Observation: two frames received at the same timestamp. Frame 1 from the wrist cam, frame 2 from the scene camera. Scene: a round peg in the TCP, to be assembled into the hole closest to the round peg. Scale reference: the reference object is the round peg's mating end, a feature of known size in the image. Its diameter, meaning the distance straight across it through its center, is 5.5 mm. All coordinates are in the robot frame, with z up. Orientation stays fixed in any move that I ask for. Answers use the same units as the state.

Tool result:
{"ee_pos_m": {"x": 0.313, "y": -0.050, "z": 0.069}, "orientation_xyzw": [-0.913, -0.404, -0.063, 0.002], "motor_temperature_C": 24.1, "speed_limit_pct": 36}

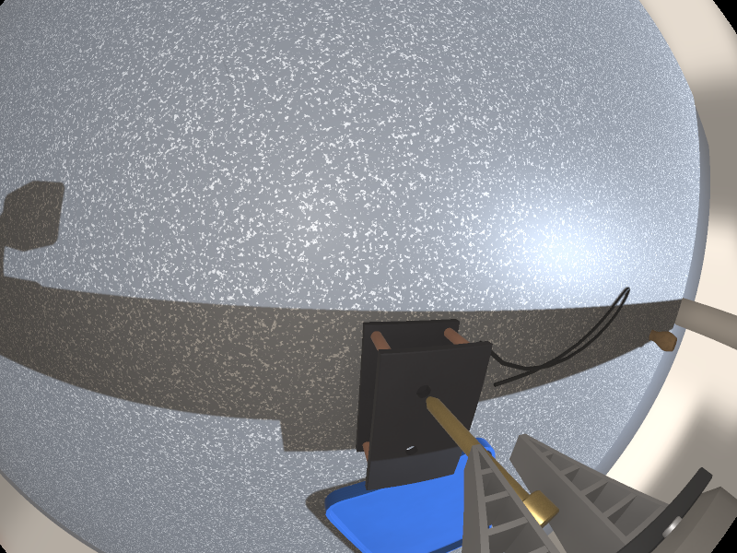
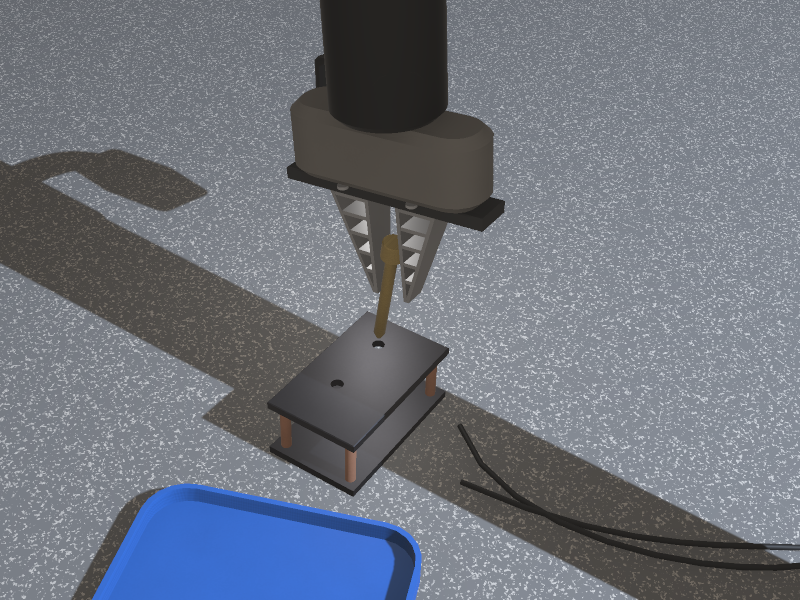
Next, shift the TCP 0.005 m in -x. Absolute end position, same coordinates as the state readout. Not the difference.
{"x": 0.308, "y": -0.050, "z": 0.069}
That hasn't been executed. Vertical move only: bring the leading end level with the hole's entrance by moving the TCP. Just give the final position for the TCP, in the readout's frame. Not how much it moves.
{"x": 0.313, "y": -0.050, "z": 0.064}
